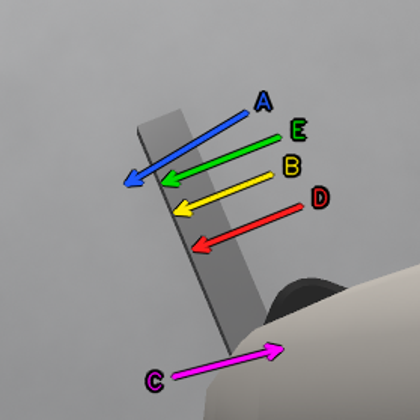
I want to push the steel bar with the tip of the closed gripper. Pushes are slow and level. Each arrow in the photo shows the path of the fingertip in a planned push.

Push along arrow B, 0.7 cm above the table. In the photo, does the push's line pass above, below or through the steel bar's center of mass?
Above it

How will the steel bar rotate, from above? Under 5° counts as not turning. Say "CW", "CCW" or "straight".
CCW
